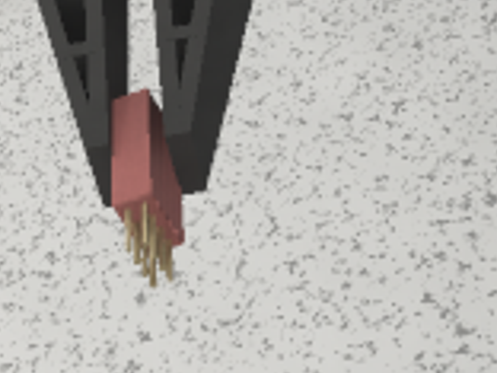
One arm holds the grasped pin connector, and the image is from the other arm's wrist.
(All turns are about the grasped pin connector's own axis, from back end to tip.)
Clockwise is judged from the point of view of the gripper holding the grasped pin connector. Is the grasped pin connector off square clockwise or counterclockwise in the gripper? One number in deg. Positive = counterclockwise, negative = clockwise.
-14

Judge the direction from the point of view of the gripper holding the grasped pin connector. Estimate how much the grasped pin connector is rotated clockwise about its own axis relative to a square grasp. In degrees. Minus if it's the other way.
14
